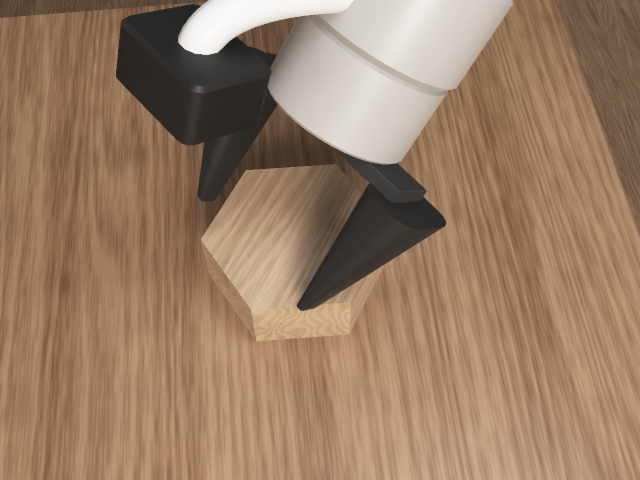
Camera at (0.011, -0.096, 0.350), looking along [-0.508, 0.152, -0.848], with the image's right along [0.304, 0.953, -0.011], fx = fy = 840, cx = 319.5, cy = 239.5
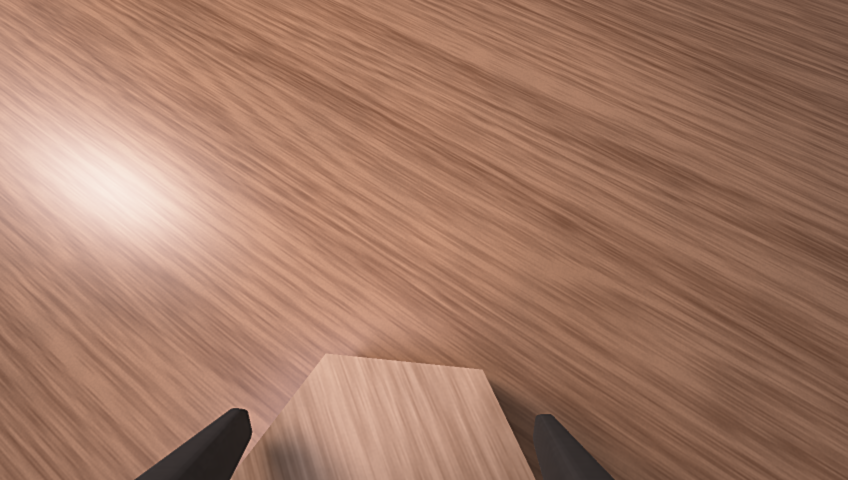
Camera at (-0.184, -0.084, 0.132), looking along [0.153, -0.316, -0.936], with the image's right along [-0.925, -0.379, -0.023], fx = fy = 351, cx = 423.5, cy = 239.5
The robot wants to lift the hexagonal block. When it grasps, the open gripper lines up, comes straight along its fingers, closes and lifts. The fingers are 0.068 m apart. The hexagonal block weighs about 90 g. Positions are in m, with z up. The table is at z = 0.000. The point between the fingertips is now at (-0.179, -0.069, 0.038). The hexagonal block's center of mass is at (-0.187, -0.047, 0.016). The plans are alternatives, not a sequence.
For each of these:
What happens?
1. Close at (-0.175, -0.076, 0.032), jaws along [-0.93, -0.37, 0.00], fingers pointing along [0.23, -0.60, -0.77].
It slips out of the fingers as they lift.
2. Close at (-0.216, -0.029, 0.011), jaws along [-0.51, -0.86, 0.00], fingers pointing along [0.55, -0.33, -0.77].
It slips out as the fingers close.
